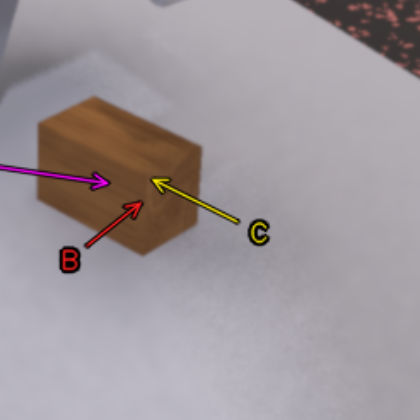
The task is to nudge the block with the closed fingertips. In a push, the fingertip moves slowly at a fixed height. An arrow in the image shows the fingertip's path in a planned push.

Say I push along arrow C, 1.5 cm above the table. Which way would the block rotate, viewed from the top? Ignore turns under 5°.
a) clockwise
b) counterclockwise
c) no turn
c
